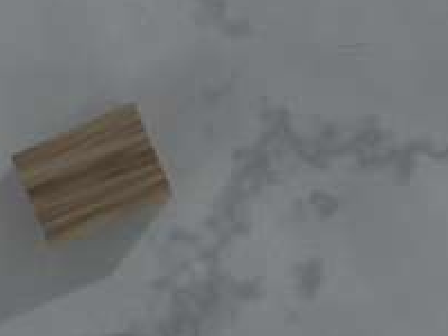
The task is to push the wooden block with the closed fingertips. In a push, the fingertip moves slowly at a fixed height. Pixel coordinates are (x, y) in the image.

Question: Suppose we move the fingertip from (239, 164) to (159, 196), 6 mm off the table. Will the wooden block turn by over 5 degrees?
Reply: Yes
